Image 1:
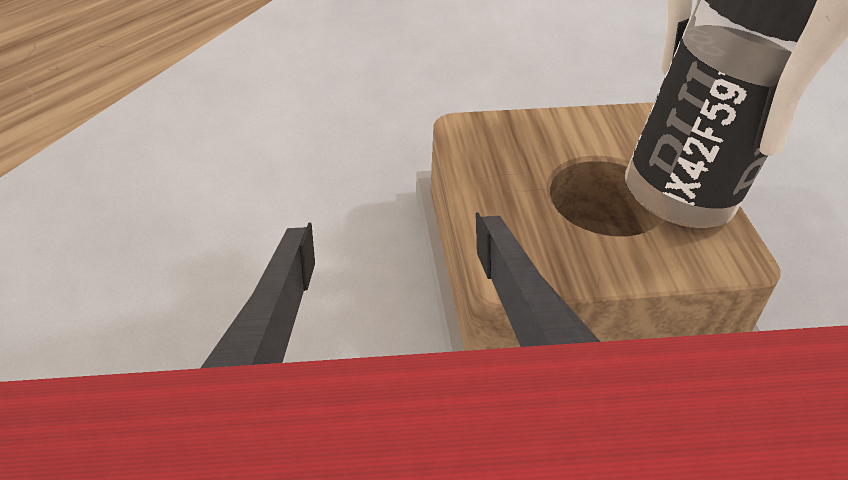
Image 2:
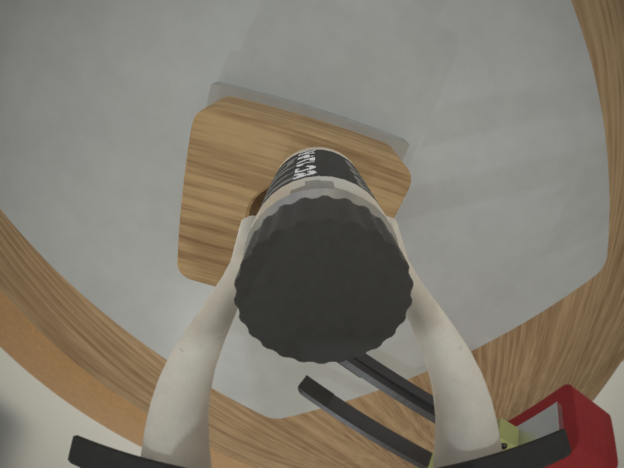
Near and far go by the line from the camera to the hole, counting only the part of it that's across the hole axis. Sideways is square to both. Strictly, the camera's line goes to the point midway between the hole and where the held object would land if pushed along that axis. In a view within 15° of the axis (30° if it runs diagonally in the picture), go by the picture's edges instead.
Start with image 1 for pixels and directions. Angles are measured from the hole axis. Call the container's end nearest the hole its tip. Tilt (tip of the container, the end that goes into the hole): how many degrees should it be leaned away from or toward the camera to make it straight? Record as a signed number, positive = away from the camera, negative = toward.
6°
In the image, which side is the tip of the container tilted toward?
Left
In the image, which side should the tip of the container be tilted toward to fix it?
Right
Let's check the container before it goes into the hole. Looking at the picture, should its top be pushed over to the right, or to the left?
Left
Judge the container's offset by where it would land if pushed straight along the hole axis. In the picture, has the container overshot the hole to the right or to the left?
It has overshot to the right.
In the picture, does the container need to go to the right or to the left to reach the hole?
It needs to go to the left.
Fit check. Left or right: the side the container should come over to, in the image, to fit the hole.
Left
